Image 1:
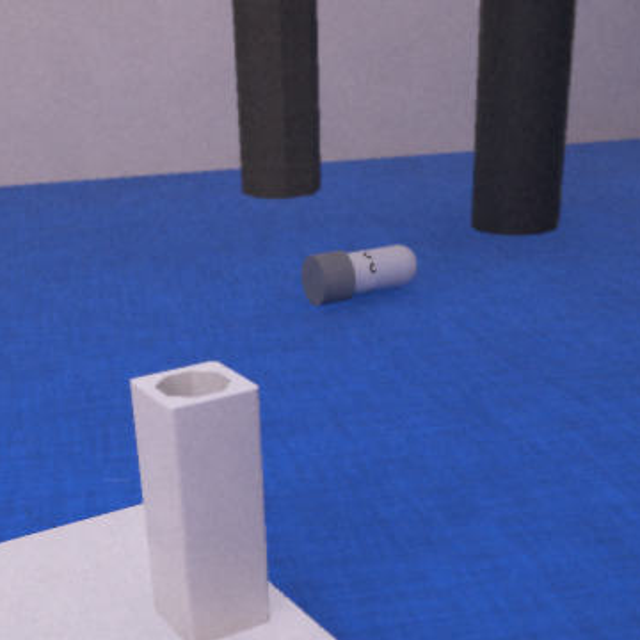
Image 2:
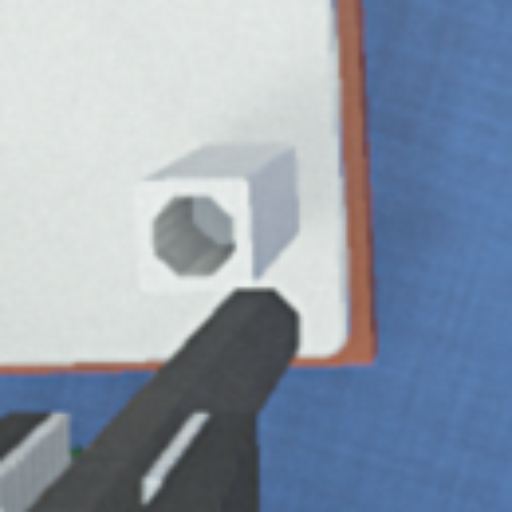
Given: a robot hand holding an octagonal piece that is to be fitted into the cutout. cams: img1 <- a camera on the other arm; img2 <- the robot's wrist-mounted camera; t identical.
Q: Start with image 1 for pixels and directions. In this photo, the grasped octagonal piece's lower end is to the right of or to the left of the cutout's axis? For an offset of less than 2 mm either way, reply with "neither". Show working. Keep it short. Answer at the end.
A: Tip at (281, 191), cutout at (193, 383)
Gap along the axis ≈ 29.8 mm
Pushed straight in, it lands at (288, 378)
Its miss has a component of 95.2 px to the right
Scale that way ≈ 6.12 px/mm
Offset = 95.2 / 6.12 = 15.6 mm
Answer: Right
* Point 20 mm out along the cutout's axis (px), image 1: (183, 261)
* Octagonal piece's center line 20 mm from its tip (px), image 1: (276, 46)
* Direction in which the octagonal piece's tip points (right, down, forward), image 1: [0.04, 0.88, 0.47]
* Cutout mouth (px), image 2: (193, 236)
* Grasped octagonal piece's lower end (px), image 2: (256, 330)
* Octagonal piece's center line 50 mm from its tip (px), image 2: (163, 450)
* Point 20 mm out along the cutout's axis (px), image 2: (160, 262)
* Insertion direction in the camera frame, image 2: [0.00, -0.15, 0.99]
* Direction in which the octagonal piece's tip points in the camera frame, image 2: [0.00, -0.15, 0.99]
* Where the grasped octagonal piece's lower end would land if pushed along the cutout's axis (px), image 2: (293, 282)
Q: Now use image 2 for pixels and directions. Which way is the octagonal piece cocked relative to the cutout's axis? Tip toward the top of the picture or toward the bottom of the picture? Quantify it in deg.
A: 0°
